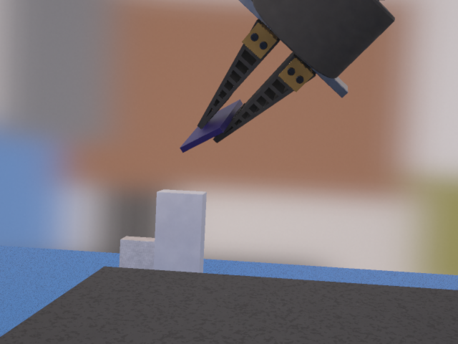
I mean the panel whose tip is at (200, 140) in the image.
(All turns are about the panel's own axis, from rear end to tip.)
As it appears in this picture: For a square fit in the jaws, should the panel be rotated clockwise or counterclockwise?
counterclockwise

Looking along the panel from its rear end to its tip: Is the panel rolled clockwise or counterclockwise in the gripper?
counterclockwise

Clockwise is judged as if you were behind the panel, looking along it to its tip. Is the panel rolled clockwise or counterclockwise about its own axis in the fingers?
counterclockwise

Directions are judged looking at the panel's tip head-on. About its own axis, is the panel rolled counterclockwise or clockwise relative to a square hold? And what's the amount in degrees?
18.2° clockwise
